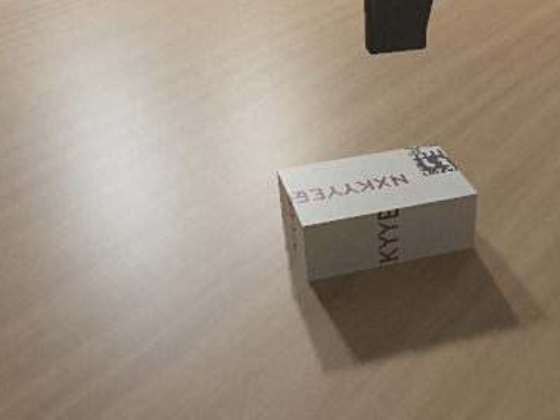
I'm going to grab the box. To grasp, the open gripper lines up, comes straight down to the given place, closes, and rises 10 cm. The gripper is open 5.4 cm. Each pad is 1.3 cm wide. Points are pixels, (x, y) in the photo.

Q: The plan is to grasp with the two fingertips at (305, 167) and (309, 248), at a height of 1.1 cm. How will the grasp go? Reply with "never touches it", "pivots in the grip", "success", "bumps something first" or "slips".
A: bumps something first
